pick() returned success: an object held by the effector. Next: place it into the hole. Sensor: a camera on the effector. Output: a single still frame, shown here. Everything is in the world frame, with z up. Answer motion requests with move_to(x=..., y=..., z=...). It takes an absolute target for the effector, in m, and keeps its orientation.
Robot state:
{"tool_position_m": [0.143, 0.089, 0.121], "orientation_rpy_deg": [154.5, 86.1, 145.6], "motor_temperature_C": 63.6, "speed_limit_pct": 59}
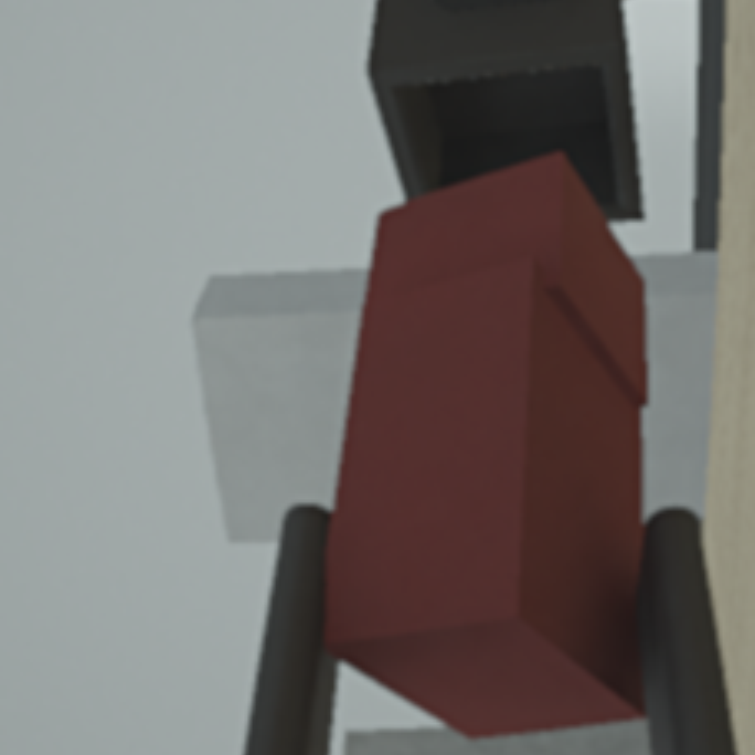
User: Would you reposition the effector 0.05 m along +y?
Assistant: move_to(x=0.143, y=0.139, z=0.121)
